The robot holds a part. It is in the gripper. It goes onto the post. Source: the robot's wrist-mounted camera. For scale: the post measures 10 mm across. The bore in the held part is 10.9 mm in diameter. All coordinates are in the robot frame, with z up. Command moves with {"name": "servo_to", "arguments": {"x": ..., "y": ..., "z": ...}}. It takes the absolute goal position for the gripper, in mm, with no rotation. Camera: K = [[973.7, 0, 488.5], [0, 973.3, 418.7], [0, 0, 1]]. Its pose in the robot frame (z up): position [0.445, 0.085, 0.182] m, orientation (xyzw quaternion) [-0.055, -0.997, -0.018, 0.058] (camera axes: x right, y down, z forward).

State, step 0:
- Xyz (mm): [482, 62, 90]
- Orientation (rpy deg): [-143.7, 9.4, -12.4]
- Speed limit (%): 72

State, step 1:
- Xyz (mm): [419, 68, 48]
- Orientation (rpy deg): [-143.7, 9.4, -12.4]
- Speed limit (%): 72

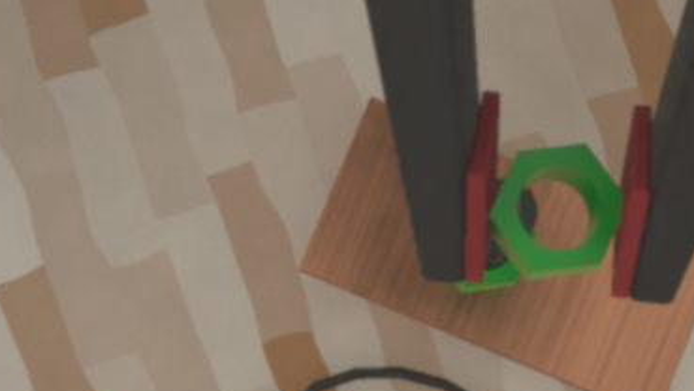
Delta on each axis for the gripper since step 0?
[-63, 6, -42]
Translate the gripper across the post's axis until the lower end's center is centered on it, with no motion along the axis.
{"name": "servo_to", "arguments": {"x": 424, "y": 65, "z": 48}}
